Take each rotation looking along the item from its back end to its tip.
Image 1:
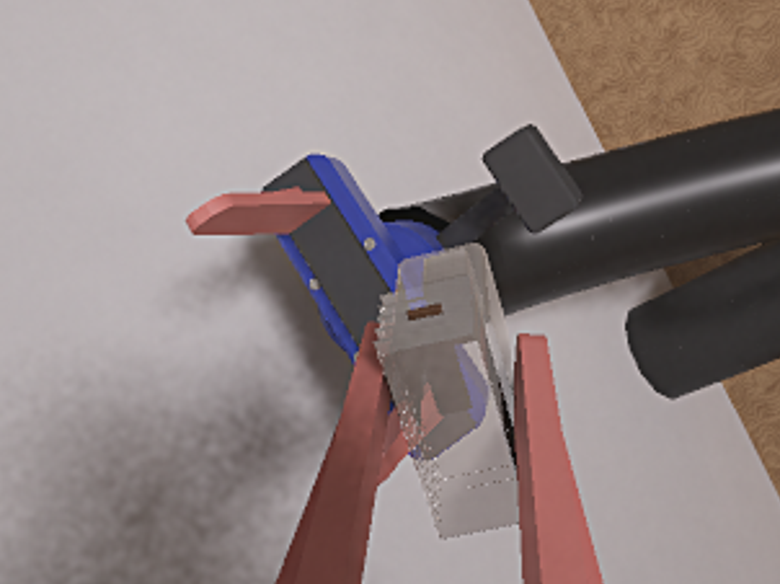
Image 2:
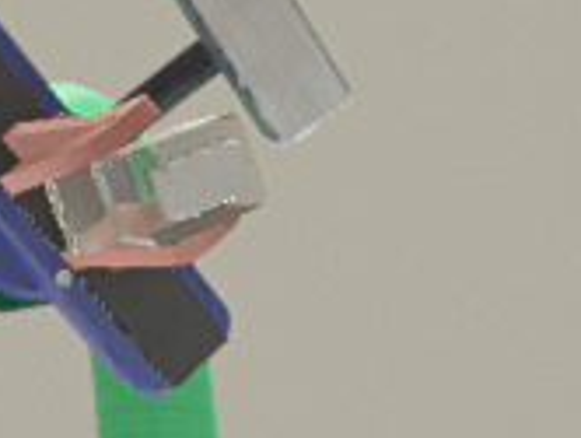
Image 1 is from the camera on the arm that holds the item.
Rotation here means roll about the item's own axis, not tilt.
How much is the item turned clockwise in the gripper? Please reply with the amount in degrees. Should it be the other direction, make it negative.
-17.6
